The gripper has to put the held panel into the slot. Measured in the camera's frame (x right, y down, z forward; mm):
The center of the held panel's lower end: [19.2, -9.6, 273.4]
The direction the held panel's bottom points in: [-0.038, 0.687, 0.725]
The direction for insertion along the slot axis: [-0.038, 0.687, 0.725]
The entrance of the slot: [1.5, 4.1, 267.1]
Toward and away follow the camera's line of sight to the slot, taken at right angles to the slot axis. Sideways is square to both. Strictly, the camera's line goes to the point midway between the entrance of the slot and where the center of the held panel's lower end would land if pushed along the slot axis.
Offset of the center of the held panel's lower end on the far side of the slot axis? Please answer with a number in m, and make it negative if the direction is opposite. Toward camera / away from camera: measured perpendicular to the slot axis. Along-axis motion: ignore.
+0.0159
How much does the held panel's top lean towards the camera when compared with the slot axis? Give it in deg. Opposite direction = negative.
0
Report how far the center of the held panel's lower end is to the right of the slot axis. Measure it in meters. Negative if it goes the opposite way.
+0.0160
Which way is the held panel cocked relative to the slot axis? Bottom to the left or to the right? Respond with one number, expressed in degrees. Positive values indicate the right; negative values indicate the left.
0
